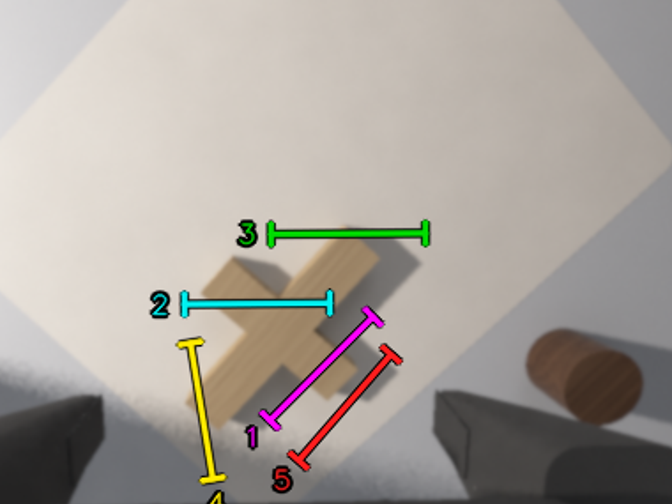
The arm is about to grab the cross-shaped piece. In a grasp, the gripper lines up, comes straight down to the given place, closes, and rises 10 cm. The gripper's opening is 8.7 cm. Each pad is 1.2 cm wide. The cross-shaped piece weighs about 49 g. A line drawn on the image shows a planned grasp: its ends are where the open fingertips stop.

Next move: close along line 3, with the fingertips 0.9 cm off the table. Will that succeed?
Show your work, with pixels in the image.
Open fingertips: (271, 234) and (425, 233)
Way in: clear.
The fingers overlap it by 0.6 cm from their tips.
They meet a corner or a slope.
That's too steep for friction to hold.
Answer: No
